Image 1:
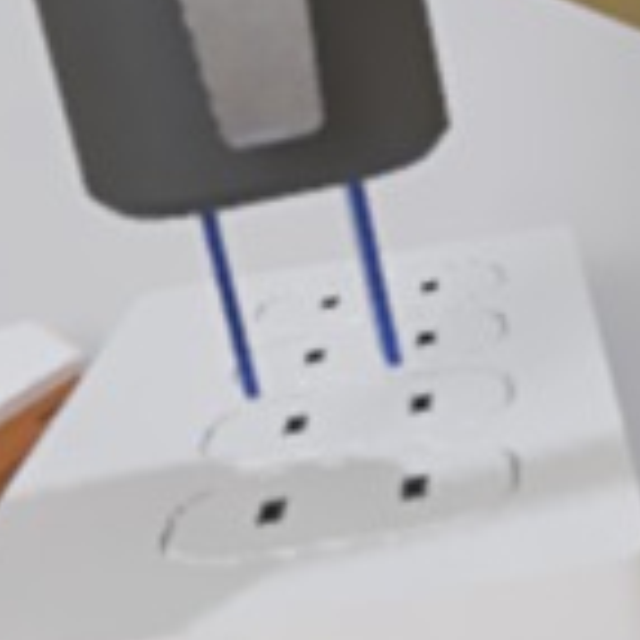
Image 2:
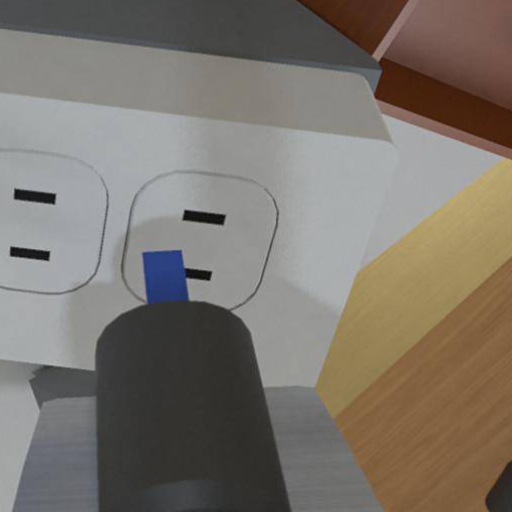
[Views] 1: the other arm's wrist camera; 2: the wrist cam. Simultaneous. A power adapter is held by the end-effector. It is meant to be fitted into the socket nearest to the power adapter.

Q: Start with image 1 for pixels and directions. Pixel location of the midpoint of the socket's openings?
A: [343, 499]
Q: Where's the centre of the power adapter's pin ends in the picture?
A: [321, 374]
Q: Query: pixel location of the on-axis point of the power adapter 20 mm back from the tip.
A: [271, 158]
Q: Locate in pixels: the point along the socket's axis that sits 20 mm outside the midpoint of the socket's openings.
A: [297, 280]
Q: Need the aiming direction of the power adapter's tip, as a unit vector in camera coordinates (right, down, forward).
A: [0.14, 0.91, 0.39]
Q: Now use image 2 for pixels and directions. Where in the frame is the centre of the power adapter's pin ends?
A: [162, 282]
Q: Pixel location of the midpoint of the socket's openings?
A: [197, 246]
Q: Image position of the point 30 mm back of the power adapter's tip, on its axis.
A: [180, 434]
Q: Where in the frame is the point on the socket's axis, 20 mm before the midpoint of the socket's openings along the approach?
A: [202, 328]
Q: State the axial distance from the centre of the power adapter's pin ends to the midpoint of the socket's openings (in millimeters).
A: 10.0 mm
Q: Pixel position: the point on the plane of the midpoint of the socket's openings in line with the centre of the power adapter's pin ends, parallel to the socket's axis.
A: [162, 243]
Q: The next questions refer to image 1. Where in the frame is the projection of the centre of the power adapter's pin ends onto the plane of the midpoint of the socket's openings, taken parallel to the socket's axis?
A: [343, 479]
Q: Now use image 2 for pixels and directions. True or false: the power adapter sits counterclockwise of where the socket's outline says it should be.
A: True.
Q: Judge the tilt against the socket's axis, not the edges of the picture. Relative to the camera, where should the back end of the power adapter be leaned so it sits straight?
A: Toward the camera
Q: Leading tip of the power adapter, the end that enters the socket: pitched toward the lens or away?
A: Toward the lens
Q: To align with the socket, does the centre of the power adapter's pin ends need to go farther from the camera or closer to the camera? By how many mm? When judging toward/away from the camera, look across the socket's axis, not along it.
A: farther, 0.9 mm
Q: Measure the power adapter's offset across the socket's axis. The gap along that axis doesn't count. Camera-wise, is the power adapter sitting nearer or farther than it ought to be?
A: nearer
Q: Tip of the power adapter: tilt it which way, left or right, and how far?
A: 4° to the right
